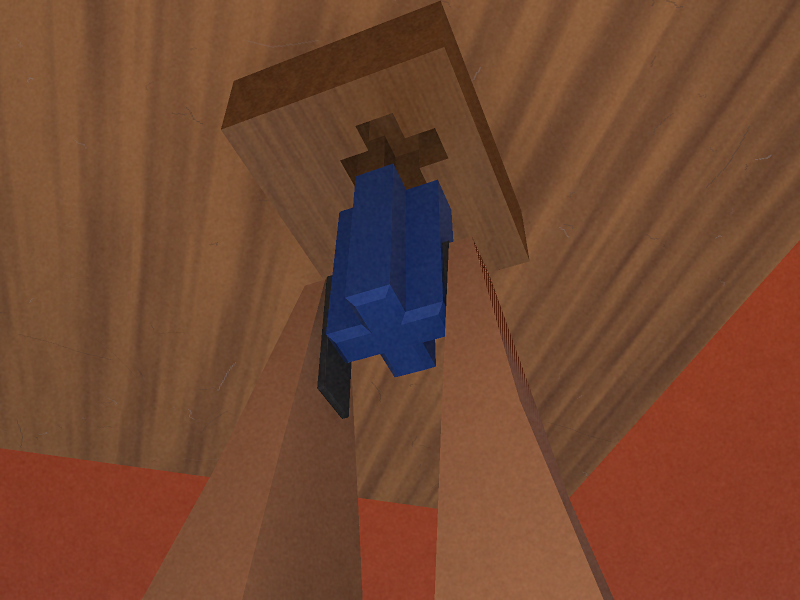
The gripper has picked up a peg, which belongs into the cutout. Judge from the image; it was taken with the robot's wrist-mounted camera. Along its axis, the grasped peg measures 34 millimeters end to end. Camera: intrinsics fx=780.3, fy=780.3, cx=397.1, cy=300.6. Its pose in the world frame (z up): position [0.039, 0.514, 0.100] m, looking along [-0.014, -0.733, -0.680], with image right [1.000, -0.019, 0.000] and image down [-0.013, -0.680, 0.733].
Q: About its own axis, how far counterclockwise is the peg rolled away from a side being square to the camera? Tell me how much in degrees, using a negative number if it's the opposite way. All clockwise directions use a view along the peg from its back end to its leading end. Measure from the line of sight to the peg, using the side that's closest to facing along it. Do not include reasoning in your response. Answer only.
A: 23
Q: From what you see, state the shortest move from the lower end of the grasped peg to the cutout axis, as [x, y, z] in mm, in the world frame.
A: [-0.2, 2.0, 0.0]
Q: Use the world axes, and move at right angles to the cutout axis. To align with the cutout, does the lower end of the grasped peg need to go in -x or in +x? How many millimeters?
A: -x, 0.2 mm
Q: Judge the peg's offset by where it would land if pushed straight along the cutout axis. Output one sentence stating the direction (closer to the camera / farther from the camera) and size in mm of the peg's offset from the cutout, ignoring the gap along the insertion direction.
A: The peg is 2.0 mm farther from the camera.
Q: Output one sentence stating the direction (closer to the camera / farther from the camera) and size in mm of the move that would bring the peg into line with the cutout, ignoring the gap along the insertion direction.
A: Move it 2.0 mm closer to the camera.
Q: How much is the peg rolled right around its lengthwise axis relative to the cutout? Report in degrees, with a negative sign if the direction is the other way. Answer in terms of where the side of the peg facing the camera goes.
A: 0
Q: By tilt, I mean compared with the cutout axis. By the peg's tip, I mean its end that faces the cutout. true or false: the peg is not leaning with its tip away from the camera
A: false
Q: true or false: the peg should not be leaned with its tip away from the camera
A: true
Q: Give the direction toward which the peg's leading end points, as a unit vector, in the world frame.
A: [0.01, -0.06, -1.00]
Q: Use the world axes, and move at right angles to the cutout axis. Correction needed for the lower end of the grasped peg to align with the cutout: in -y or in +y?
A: +y
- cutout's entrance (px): (394, 159)
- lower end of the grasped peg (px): (395, 206)
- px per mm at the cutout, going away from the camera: 4.2
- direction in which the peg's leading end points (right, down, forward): [0.01, -0.69, 0.72]
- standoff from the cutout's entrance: 11.7 mm
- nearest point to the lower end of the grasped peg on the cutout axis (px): (393, 198)
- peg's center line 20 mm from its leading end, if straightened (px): (395, 285)
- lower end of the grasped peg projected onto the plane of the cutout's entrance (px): (395, 167)
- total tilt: 4°
